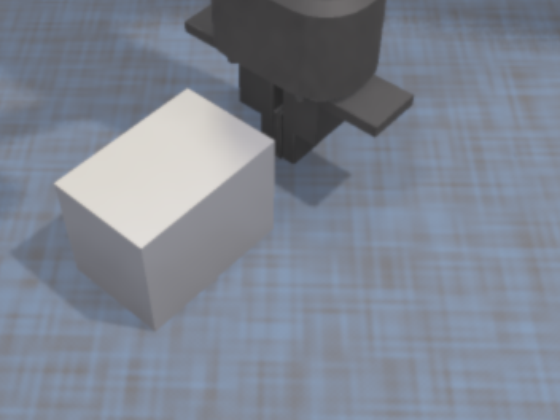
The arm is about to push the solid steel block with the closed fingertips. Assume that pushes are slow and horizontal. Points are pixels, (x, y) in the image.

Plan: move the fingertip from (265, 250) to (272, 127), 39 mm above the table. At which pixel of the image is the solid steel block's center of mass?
(171, 207)

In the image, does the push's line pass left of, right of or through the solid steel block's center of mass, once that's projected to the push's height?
Right of it

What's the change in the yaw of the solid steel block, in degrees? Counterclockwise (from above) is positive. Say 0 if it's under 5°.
27
